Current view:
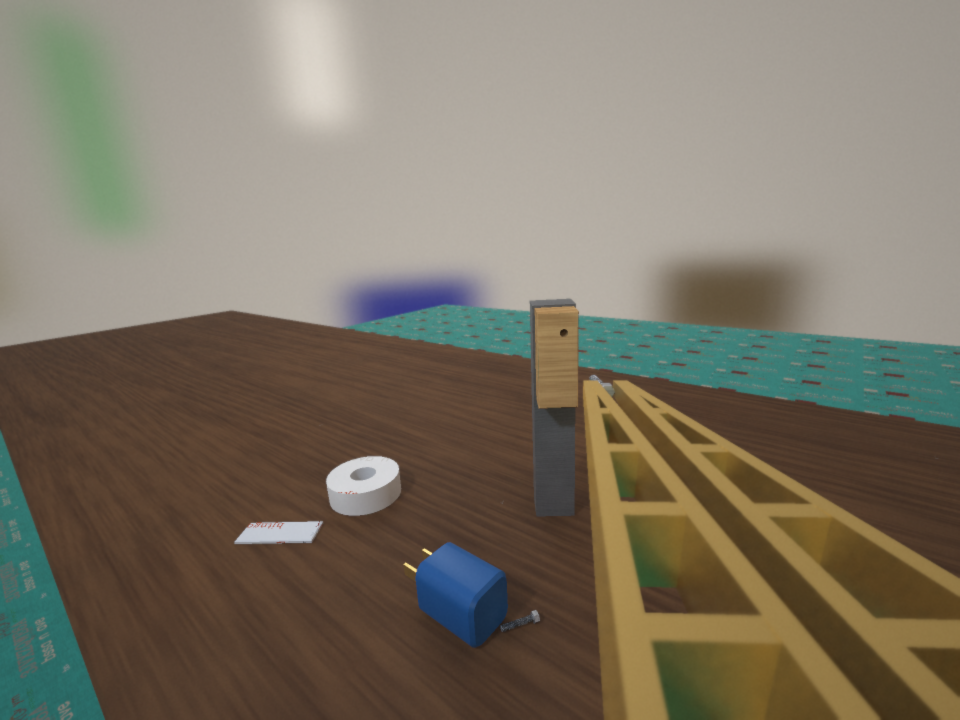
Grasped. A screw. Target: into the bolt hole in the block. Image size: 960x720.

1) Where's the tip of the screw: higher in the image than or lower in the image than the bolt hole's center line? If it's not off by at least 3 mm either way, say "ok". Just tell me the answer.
ok

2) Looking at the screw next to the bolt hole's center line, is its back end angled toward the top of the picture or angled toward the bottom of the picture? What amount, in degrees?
Unclear from this view: probably between 18° up and 63° down. A closer look or another angle would help.

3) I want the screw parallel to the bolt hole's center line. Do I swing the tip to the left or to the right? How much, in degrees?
Can't tell exactly from this view: somewhere between 45° left and 34° right. A closer look or another angle would help.
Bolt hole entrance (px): x=564, y=333
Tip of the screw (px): x=593, y=379
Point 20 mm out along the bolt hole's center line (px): x=570, y=342
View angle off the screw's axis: 19°
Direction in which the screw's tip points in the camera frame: [0.02, -0.19, 0.98]
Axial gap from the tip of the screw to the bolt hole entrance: 75 mm
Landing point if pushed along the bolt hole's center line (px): x=563, y=332
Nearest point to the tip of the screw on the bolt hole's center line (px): x=594, y=379
